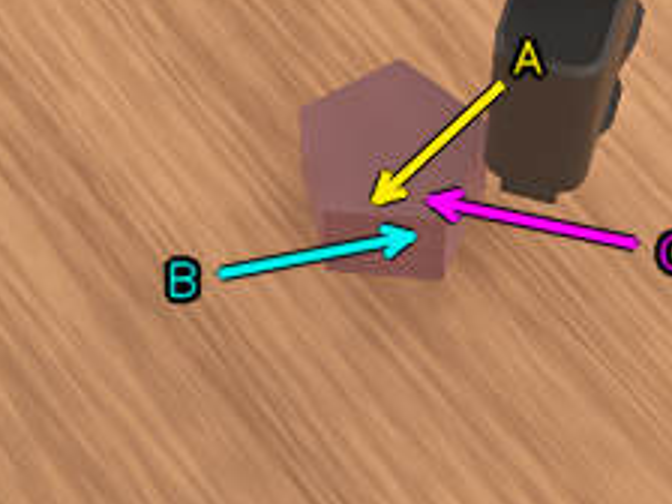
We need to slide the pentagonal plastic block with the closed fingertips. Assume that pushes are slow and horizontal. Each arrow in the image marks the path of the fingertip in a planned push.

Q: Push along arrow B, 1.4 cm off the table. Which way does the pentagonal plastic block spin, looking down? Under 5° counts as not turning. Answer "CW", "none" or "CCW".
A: CCW
